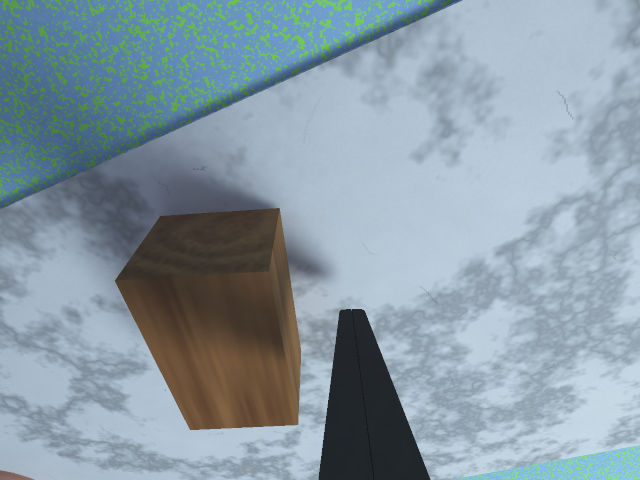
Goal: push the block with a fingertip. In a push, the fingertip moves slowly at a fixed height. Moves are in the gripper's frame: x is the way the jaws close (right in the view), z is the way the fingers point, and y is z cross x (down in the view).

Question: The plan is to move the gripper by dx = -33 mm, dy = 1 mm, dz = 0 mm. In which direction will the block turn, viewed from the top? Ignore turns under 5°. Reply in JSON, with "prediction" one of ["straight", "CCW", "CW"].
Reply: {"prediction": "straight"}
